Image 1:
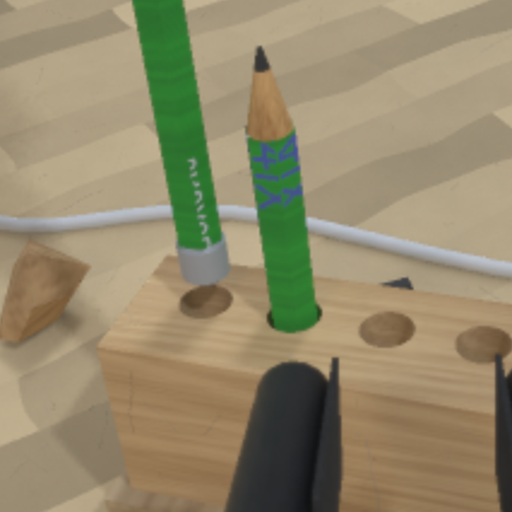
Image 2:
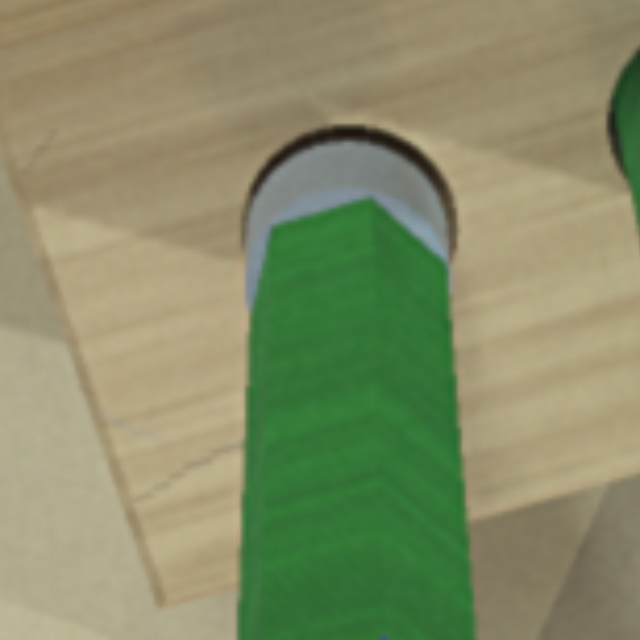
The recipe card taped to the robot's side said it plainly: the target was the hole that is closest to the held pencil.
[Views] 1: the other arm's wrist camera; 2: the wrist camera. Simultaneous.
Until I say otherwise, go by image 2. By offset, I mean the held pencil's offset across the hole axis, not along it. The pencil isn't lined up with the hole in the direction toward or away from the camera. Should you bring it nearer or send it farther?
Farther
